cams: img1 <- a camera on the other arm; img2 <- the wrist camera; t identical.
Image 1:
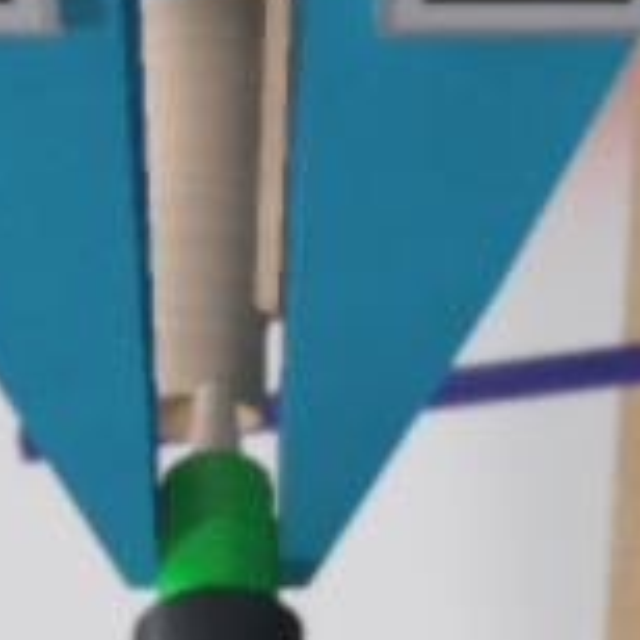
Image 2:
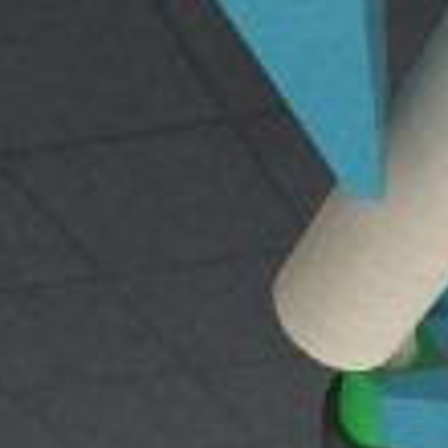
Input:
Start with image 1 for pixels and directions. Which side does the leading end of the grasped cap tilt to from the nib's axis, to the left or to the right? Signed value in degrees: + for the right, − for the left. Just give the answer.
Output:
-3
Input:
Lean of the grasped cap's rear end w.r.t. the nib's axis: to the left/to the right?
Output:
Right
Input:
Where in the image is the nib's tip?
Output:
(215, 393)
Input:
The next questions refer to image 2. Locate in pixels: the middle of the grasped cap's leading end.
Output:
(337, 312)
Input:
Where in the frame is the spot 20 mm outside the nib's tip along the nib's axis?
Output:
(411, 206)
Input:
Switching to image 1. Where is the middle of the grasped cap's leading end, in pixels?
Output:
(190, 417)
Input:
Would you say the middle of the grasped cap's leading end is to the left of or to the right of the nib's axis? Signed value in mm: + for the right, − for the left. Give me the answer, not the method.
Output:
-2.6
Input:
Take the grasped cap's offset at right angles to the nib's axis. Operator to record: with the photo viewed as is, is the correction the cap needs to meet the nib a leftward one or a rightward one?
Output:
Rightward
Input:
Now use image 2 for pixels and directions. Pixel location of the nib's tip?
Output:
(398, 303)
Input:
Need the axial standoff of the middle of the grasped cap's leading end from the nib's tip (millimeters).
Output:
3.4
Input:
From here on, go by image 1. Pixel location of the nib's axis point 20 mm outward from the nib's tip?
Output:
(213, 234)
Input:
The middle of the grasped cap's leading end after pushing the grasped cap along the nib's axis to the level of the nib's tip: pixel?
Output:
(190, 444)
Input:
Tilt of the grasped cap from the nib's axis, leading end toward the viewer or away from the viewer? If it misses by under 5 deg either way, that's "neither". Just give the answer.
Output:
Away
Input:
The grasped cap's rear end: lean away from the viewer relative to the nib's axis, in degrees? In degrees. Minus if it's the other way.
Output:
-22
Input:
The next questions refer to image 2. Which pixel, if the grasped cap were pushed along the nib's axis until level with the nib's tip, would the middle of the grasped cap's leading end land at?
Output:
(336, 327)
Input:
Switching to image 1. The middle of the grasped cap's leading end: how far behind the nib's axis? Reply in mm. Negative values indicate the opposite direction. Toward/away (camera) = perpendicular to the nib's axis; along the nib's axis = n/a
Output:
7.8
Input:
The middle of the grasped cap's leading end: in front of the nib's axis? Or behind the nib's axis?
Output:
Behind
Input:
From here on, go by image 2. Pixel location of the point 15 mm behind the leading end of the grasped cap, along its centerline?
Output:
(391, 236)
